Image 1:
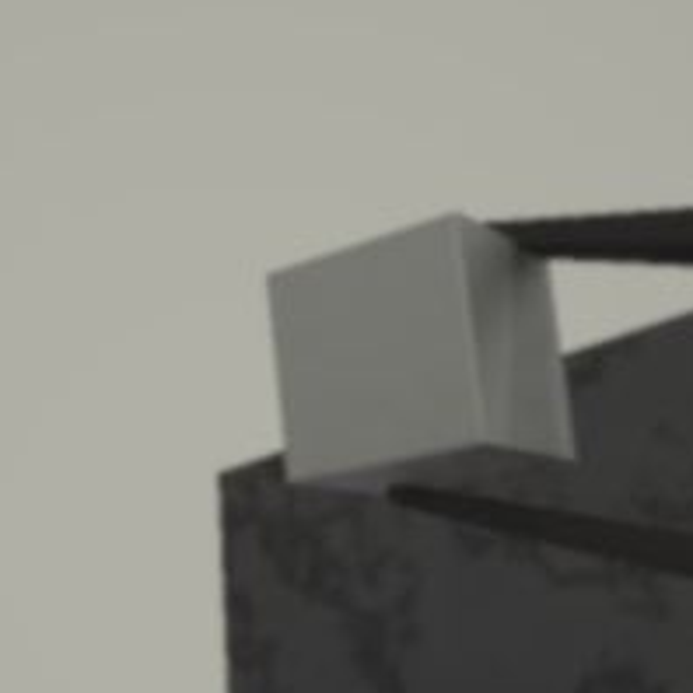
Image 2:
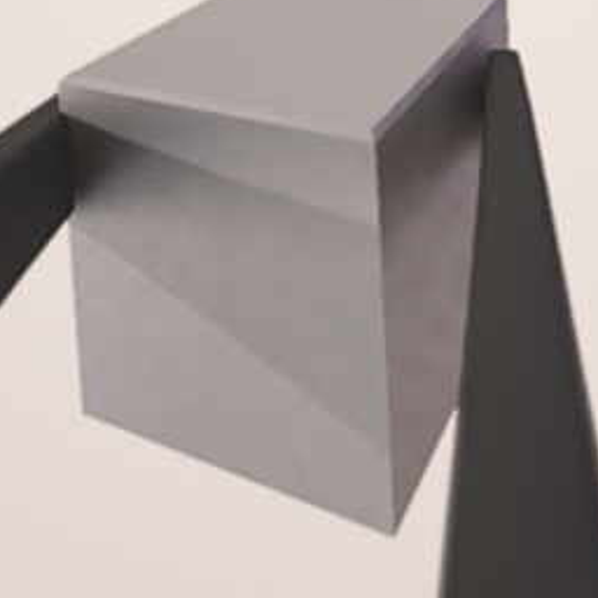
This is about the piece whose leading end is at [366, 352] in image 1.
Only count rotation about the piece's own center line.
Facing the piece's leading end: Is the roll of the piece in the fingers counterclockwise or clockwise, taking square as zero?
Counterclockwise
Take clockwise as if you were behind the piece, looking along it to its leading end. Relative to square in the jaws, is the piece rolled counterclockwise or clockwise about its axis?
Clockwise
